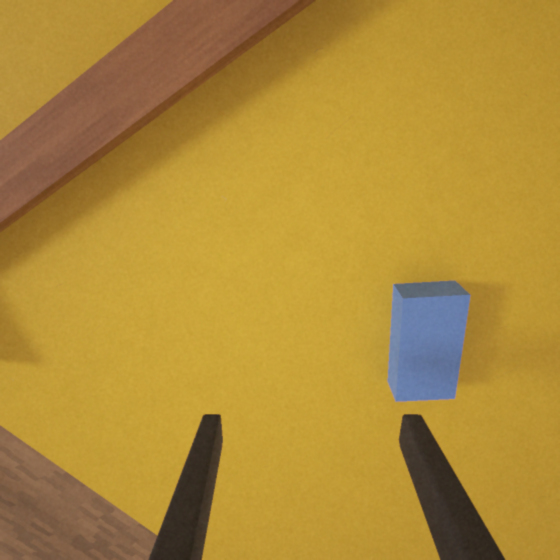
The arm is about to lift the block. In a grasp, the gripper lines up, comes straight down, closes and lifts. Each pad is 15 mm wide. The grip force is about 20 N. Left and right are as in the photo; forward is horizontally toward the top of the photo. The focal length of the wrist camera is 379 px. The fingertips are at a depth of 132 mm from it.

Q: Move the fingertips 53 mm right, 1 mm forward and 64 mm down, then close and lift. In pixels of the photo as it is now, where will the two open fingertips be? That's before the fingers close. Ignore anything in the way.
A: (346, 331) and (470, 331)

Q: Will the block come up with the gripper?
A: Yes.

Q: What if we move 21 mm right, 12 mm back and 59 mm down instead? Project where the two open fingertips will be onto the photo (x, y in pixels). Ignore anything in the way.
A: (282, 357) and (405, 357)

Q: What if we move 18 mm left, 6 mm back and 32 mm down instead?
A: (191, 383) and (334, 383)

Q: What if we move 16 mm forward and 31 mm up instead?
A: (200, 472) and (443, 472)
